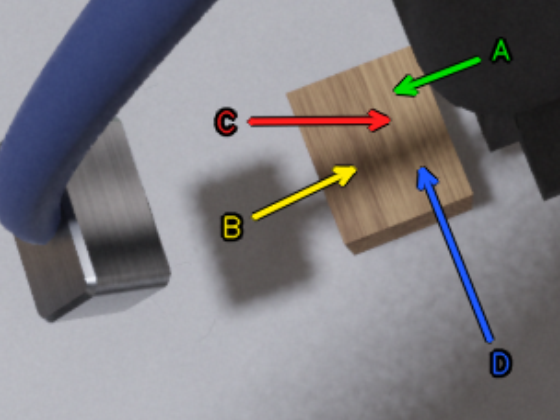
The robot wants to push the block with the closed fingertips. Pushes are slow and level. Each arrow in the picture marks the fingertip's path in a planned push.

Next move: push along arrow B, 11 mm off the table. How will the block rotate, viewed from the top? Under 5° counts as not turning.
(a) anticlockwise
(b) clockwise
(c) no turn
c
